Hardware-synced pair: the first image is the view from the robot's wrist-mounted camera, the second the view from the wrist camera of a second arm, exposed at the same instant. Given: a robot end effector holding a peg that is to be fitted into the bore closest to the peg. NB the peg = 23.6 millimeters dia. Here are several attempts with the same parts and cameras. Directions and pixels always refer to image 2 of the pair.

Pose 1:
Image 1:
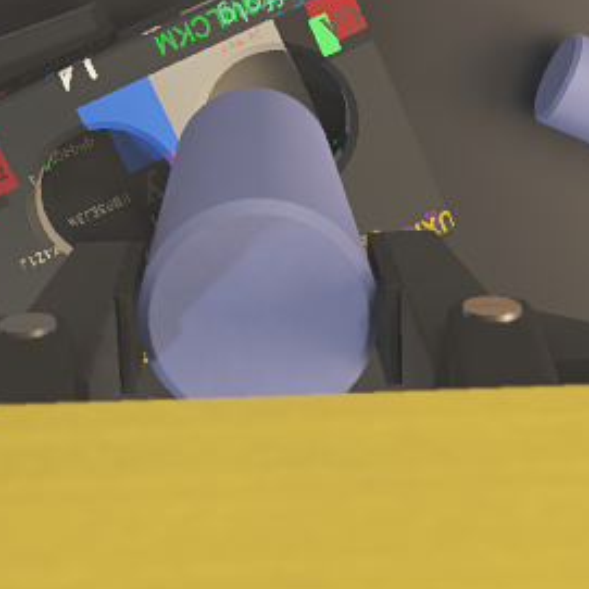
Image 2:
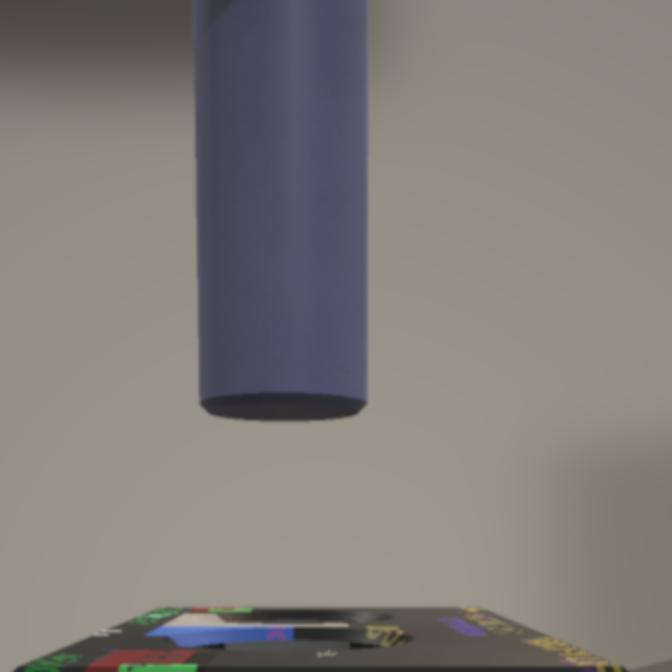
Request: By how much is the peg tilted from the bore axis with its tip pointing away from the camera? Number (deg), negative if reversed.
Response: 0

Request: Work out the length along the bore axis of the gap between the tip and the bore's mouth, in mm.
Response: 29.0

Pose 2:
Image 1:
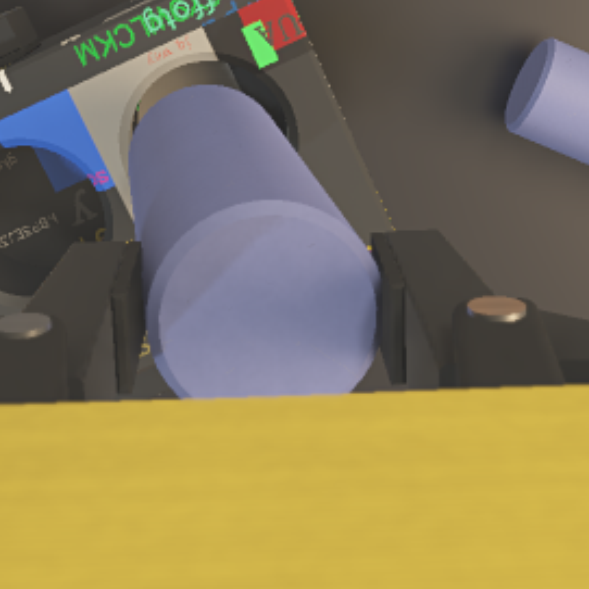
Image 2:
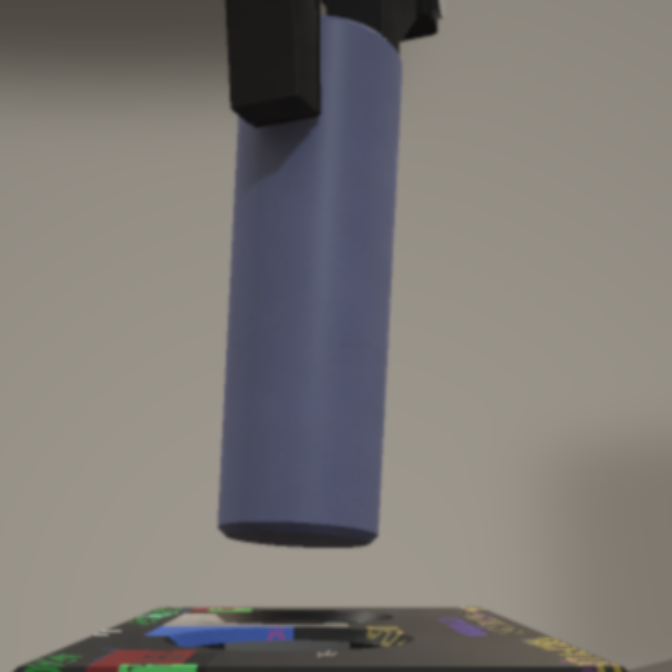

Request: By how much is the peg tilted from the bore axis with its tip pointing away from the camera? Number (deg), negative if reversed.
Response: -6

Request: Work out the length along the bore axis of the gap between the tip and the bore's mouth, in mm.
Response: 11.2

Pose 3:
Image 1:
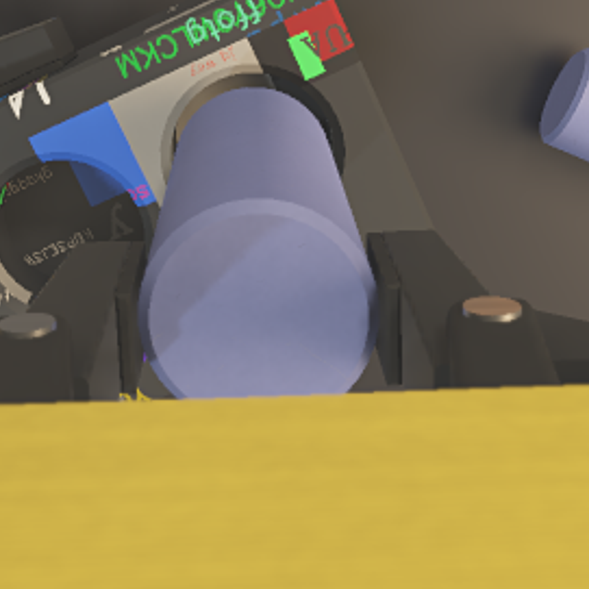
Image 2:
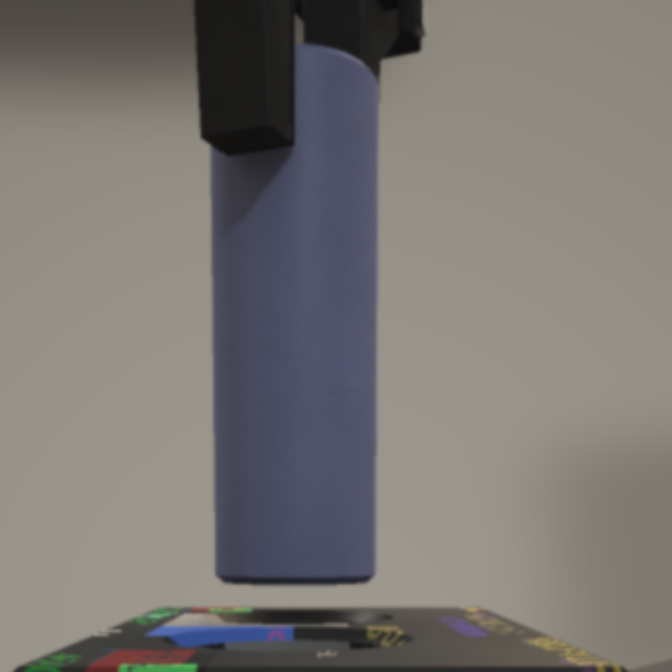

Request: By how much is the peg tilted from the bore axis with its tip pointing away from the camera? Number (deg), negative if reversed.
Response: 0

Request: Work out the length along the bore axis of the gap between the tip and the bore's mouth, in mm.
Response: 5.0

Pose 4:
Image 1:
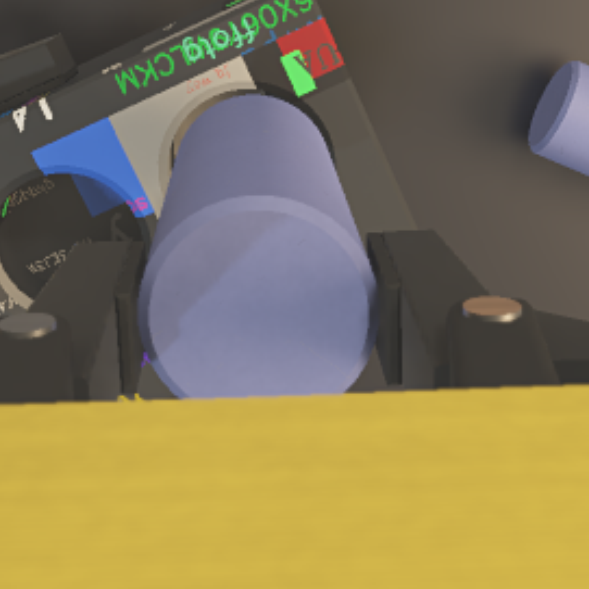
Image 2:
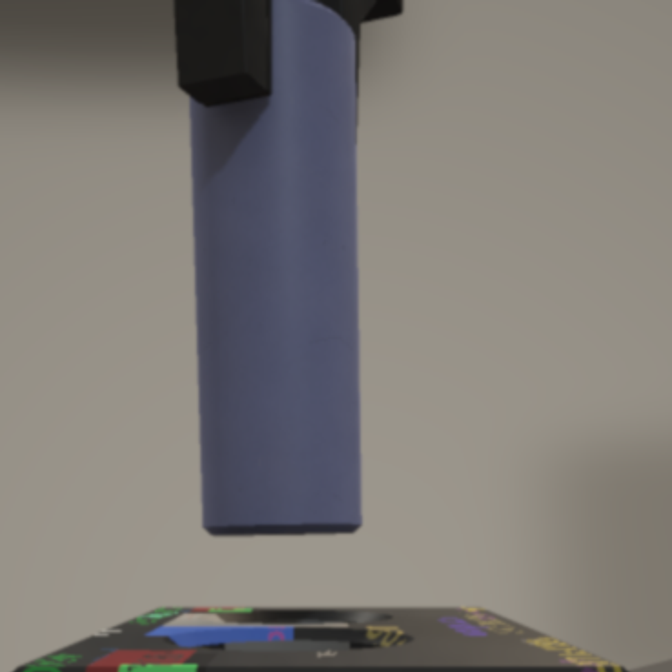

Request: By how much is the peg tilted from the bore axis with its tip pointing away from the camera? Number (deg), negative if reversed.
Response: -1

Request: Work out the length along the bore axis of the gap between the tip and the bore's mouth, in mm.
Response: 12.1
